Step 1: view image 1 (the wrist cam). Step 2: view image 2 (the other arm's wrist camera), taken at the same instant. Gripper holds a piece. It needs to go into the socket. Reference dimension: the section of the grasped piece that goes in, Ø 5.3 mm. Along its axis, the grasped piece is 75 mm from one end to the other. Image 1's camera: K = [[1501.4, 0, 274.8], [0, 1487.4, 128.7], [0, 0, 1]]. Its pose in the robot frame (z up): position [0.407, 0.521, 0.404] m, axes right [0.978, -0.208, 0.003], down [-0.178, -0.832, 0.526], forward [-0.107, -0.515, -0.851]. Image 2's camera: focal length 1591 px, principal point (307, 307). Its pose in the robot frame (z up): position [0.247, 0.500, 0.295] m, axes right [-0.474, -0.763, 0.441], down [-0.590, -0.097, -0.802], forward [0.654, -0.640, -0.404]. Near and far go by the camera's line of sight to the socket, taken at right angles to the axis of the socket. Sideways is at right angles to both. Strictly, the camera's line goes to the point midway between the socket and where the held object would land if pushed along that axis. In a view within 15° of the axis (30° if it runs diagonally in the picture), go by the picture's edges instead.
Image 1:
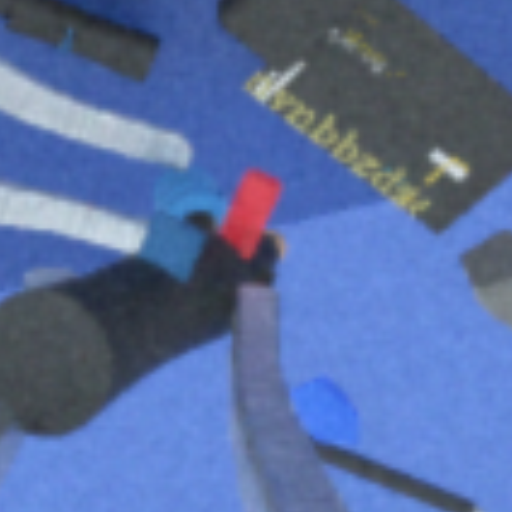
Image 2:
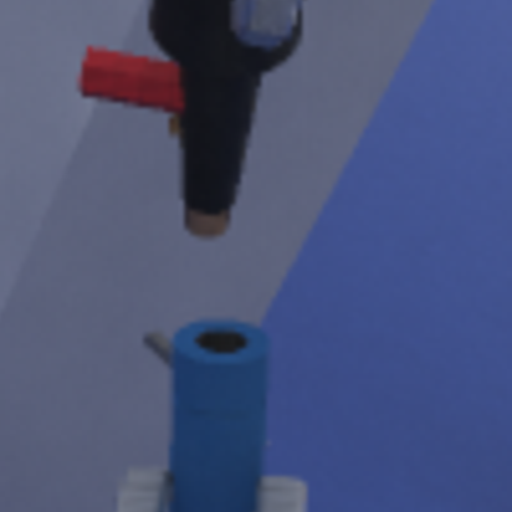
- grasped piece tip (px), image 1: (270, 246)
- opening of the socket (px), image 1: (199, 228)
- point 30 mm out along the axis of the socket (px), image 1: (221, 281)
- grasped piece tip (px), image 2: (206, 222)
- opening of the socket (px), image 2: (221, 340)
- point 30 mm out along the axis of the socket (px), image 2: (230, 90)
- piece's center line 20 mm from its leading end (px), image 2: (217, 102)
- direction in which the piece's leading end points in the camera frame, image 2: [-0.11, 0.60, 0.79]
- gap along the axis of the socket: 10.7 mm
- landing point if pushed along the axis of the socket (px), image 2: (203, 304)
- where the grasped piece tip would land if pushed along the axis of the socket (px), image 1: (260, 229)

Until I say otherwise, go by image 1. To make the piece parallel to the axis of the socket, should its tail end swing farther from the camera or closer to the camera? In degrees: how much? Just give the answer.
16.4 deg farther

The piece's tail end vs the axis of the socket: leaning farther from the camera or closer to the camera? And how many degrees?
16.4 deg closer

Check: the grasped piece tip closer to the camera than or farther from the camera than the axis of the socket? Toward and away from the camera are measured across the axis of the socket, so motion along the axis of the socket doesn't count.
farther

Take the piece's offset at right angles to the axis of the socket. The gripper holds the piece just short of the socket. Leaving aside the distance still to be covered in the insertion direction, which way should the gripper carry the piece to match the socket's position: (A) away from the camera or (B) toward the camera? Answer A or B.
B

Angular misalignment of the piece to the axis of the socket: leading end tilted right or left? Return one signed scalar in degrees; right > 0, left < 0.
+21.6

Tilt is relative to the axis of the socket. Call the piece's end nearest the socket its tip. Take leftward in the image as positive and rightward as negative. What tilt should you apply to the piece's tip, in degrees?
21.6°

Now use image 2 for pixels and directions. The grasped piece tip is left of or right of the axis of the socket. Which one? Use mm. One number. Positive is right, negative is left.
-2.2
